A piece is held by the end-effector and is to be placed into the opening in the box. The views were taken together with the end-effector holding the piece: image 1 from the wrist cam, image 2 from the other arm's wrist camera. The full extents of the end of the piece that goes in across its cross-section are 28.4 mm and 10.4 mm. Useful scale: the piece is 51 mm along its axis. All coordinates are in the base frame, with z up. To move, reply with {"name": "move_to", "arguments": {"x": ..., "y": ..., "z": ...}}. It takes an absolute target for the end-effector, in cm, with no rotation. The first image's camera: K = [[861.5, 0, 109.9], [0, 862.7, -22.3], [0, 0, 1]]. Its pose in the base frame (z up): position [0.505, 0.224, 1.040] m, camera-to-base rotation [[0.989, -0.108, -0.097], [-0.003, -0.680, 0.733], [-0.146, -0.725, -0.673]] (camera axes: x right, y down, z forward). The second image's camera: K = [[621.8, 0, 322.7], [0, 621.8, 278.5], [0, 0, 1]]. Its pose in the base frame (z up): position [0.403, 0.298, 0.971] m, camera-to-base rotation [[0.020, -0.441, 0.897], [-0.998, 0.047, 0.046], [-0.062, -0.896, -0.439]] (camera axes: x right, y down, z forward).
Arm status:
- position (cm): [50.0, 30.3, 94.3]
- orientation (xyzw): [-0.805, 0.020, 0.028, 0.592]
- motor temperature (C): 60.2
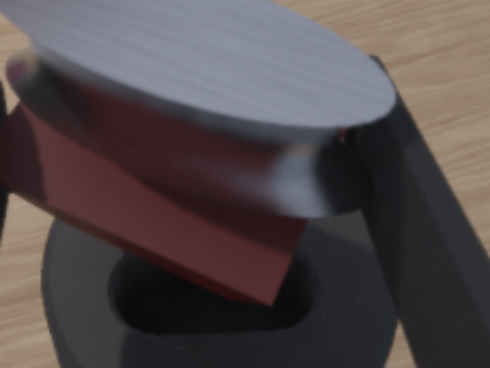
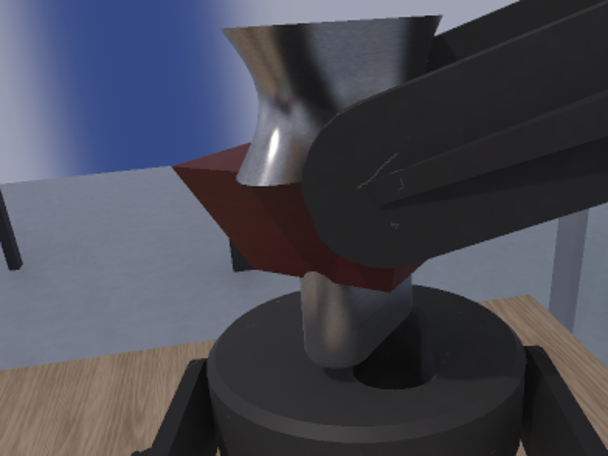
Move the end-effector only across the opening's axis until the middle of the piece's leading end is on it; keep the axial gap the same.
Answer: {"name": "move_to", "arguments": {"x": 50.5, "y": 29.8, "z": 94.3}}
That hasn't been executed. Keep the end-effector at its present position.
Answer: {"name": "move_to", "arguments": {"x": 50.0, "y": 30.3, "z": 94.3}}
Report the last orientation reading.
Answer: [-0.805, 0.020, 0.028, 0.592]
